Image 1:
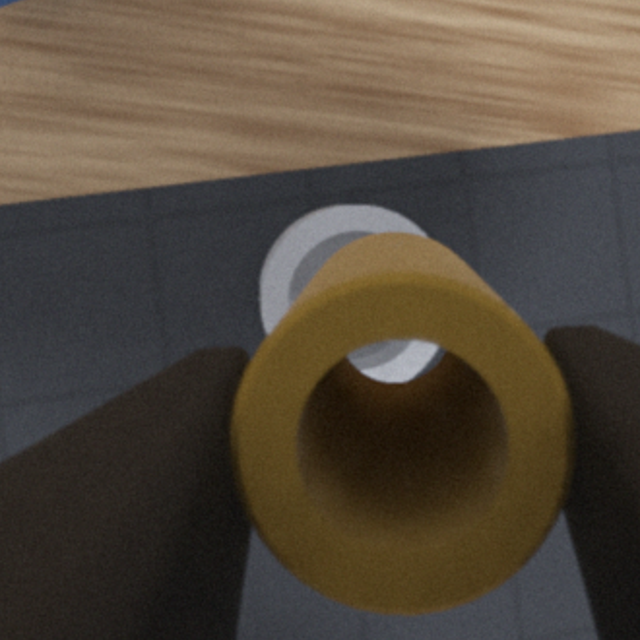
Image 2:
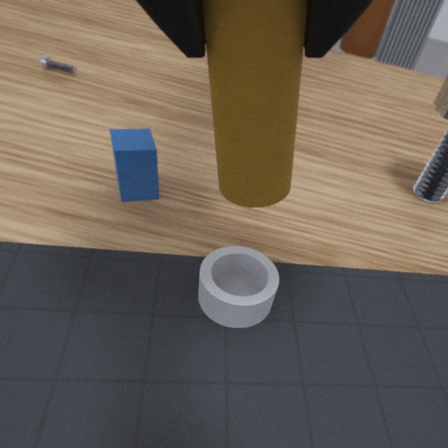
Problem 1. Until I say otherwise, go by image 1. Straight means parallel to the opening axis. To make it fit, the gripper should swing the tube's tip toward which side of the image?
Left
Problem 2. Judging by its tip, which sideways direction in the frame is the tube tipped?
Right
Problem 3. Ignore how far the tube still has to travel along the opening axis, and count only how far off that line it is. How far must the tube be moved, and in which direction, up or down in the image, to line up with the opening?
1.2 mm down
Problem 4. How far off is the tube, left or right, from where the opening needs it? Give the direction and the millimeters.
0.8 mm left
